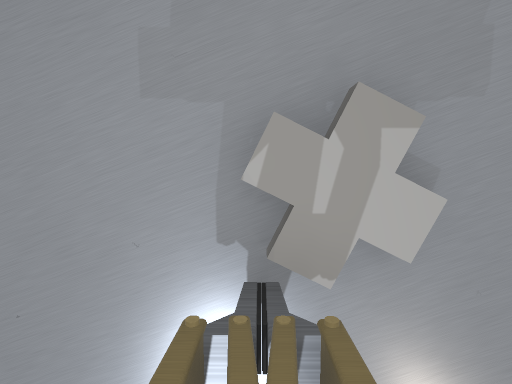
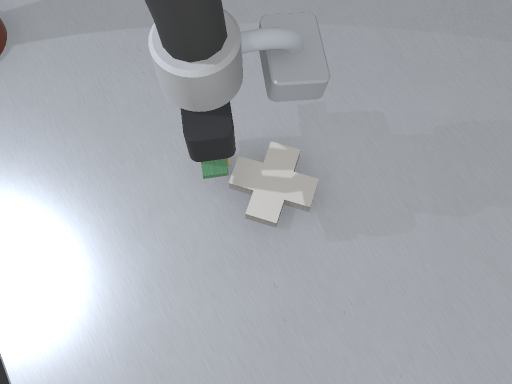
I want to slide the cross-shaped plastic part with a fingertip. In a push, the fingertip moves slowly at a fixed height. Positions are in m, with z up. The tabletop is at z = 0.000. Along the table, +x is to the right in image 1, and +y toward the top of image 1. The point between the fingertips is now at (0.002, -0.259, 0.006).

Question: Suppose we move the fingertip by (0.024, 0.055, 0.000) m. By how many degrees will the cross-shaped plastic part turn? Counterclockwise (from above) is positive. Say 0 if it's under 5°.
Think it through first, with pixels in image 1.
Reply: The push goes from (261, 302) to (320, 175).
In image 1, it goes mostly up.
The center of mass is at (340, 187).
The push's line passes left of the center of mass.
Pushing up, left of the center of mass, turns it clockwise.
Answer: -13
